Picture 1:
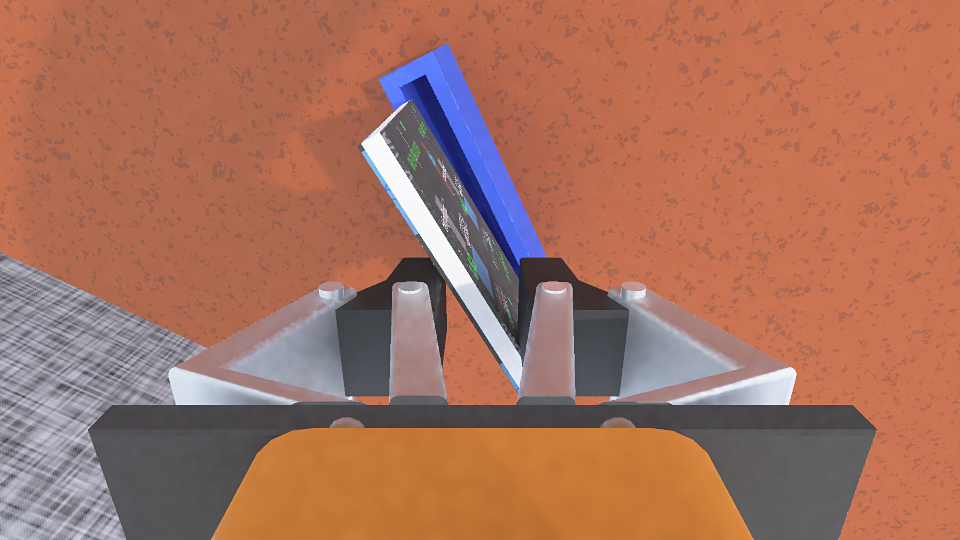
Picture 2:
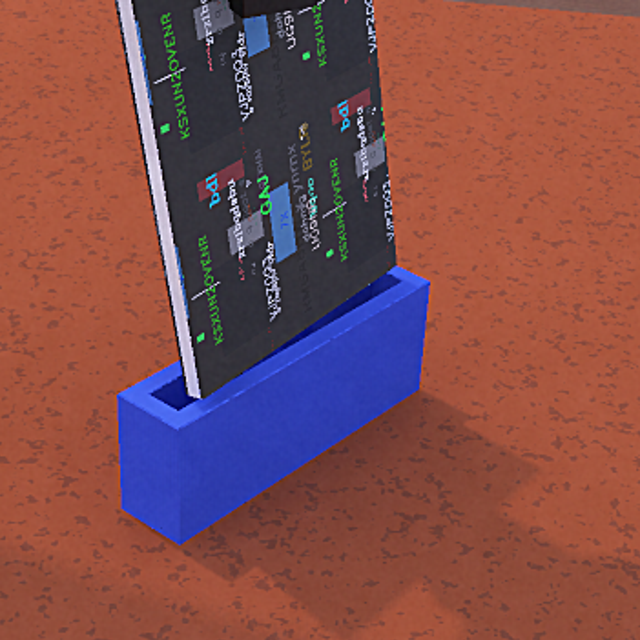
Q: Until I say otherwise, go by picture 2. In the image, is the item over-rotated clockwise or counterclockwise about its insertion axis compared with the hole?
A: counterclockwise
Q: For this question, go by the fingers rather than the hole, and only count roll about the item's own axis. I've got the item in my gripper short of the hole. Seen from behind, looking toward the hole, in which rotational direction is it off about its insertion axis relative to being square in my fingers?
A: Counter-clockwise
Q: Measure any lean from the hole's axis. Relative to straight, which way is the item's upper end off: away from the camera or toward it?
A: Its upper end is off away from the camera.
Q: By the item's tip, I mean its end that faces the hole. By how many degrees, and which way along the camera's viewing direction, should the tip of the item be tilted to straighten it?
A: 6° away from the camera
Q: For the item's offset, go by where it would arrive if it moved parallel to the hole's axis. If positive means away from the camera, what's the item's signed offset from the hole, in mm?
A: +0.8 mm
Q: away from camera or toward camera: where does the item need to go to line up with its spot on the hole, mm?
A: toward camera, 0.8 mm
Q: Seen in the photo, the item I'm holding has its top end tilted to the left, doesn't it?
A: Yes
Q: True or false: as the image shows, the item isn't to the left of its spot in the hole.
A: True
